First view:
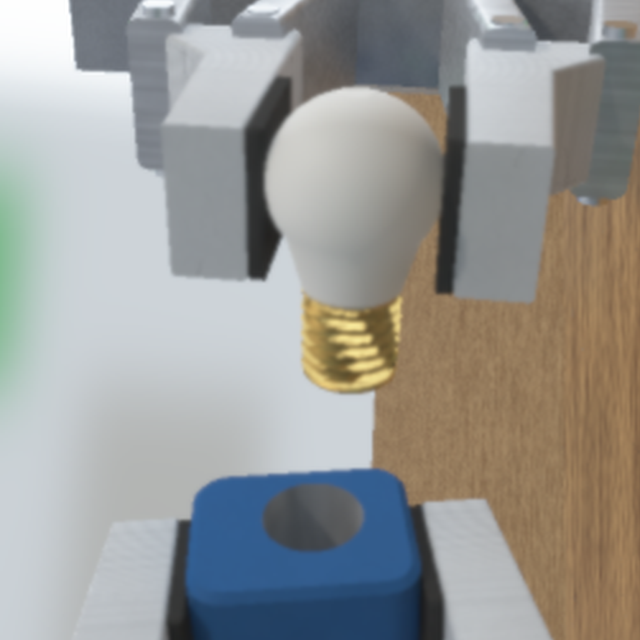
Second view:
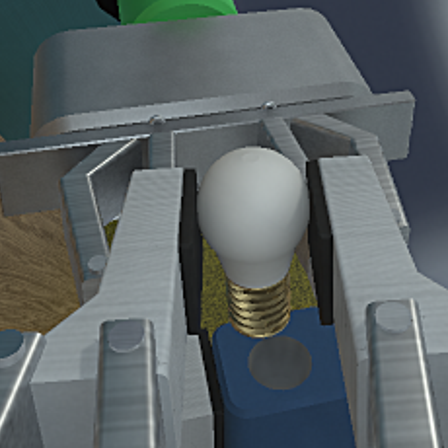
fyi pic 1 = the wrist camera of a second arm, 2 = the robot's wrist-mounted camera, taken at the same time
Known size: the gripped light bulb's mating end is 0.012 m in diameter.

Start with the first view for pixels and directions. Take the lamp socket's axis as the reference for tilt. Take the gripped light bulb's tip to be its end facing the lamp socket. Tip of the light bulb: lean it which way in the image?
Right

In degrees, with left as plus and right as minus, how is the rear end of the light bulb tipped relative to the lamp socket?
-3°

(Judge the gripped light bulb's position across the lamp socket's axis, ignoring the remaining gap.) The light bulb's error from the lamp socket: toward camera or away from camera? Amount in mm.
Away from camera, 4.9 mm.

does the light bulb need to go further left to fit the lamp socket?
yes

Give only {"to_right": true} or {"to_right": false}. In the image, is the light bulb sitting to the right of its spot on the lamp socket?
{"to_right": true}
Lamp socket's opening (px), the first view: (312, 516)
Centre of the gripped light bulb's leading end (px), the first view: (349, 369)
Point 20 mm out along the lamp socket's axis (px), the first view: (306, 384)
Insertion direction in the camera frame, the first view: [0.03, 0.88, 0.47]
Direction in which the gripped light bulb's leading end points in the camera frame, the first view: [-0.01, 0.87, 0.49]
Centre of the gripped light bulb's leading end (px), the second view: (259, 314)
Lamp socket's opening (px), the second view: (280, 361)
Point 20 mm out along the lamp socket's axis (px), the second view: (281, 285)
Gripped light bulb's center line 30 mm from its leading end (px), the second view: (251, 181)
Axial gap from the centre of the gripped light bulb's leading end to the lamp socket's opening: 18.8 mm
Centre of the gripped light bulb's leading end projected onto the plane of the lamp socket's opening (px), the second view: (259, 386)
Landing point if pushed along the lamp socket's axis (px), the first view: (351, 489)
